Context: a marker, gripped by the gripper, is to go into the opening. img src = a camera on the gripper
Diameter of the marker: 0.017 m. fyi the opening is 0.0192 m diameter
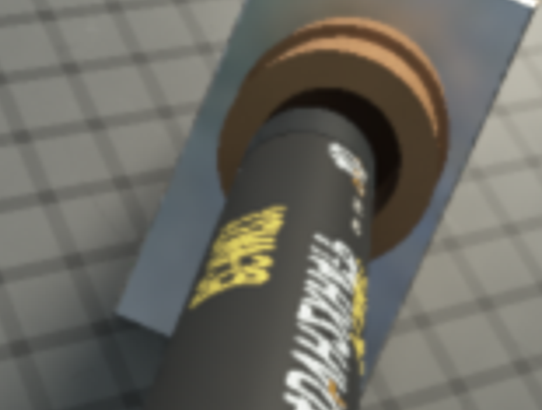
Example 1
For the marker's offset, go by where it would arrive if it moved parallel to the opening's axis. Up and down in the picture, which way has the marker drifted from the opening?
Down
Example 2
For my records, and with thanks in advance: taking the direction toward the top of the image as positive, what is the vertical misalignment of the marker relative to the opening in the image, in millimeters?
-1 mm
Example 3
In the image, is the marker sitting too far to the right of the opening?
No
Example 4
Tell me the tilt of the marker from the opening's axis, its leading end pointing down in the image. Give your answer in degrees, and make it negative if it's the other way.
-7.2
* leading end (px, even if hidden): x=309, y=170
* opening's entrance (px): x=327, y=160
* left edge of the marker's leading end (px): x=251, y=170
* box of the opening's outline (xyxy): [254, 86, 401, 233]
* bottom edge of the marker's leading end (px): x=309, y=225
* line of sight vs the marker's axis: 15.7 deg
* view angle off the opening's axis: 8.5 deg
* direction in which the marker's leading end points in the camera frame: [0.01, -0.24, 0.97]
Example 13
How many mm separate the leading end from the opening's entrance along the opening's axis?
Unclear from nearly end-on: about 0 to 19 mm. A look from the side would help.
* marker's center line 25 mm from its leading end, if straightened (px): x=292, y=201
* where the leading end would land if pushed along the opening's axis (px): x=309, y=169
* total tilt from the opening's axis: 7.3 deg
